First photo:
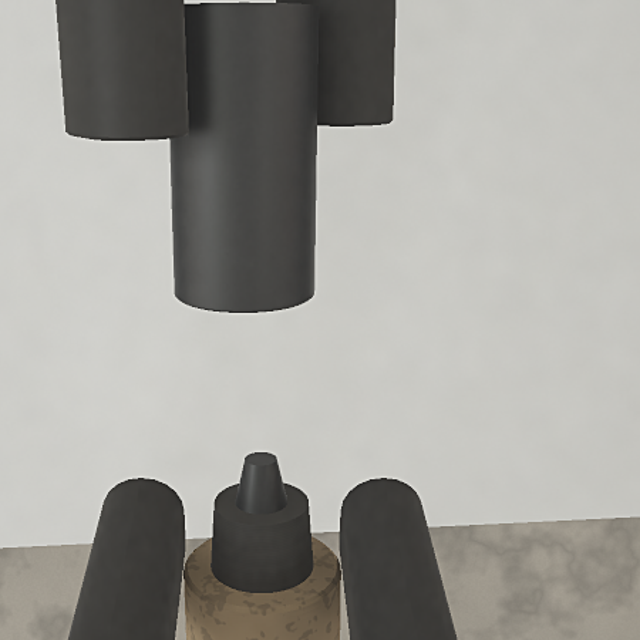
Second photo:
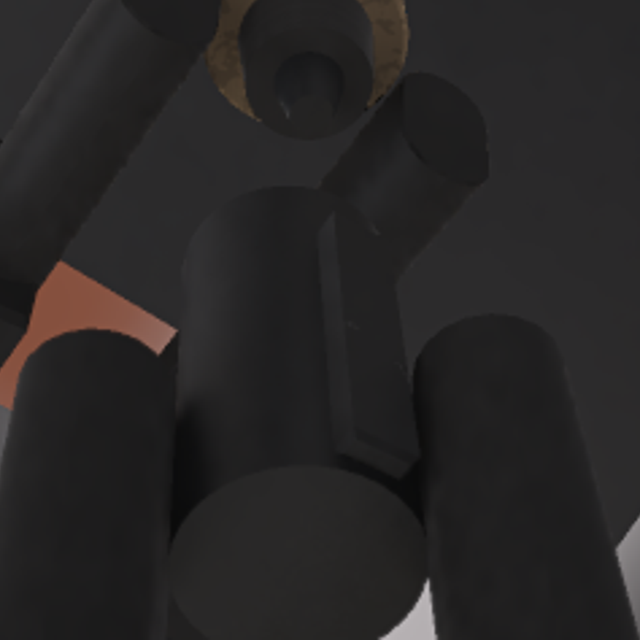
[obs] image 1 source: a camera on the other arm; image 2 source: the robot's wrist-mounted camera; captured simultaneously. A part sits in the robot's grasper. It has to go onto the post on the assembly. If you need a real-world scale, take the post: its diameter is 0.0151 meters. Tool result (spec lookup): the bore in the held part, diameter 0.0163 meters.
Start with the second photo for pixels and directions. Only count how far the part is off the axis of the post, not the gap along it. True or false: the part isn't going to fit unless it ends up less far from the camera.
True
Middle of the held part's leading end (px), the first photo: (244, 293)
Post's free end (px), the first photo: (260, 458)
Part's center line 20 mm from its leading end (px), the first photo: (243, 138)
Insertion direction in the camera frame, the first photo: [0.01, 0.96, 0.27]
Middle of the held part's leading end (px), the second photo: (285, 271)
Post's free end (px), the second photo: (311, 114)
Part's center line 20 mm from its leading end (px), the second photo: (292, 420)
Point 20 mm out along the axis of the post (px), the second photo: (320, 220)
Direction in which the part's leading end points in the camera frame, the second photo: [-0.05, -0.43, 0.90]
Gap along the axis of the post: 25.0 mm
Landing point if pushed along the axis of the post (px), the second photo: (279, 132)
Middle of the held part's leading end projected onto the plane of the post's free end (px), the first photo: (247, 469)
